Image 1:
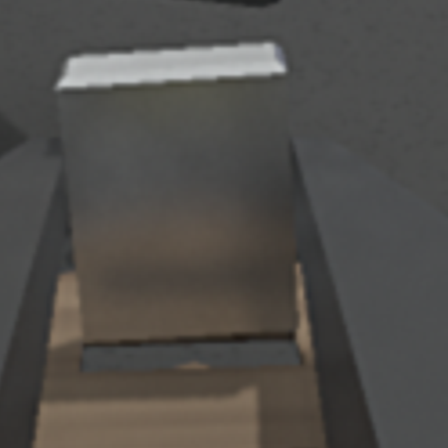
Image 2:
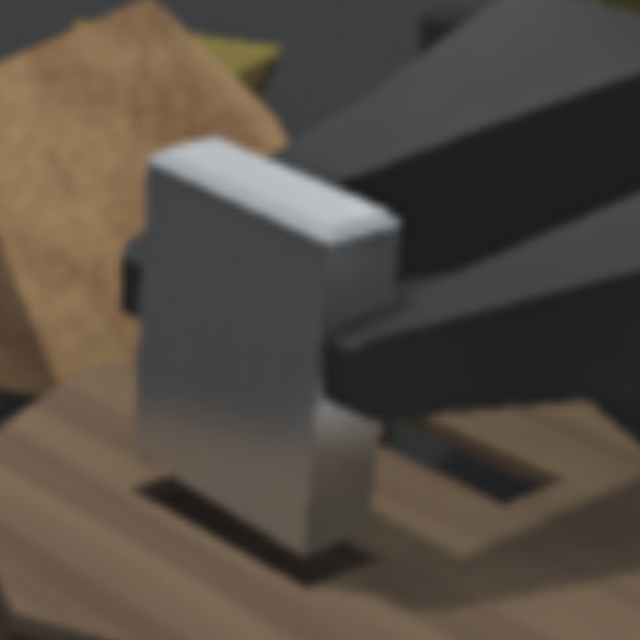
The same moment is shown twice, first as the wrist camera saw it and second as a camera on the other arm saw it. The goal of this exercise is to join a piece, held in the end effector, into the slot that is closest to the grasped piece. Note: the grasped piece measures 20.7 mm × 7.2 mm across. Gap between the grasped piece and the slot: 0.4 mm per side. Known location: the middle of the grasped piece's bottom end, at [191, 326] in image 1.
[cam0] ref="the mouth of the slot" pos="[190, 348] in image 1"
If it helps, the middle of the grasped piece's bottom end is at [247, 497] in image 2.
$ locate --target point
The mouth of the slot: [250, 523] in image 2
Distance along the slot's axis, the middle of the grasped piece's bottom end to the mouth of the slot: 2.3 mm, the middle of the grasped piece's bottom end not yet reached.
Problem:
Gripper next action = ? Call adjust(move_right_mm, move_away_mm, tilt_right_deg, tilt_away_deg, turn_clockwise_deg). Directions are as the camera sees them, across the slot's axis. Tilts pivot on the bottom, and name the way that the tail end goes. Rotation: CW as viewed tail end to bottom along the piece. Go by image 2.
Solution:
adjust(0.3, 0.0, -1, 2, -1)
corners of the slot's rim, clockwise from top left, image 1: [83, 332], [295, 325], [302, 364], [78, 371]
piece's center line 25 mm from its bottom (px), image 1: [173, 83]
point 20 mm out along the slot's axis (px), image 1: [183, 157]
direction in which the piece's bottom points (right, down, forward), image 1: [0.07, 0.95, 0.31]
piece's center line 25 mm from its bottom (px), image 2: [268, 209]
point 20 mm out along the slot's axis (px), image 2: [260, 294]
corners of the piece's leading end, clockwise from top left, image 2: [147, 461], [196, 444], [353, 536], [302, 557]
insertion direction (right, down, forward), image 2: [-0.03, 0.93, 0.36]
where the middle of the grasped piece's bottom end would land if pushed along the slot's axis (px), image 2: [246, 522]
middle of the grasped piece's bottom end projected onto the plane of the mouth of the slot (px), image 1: [192, 347]
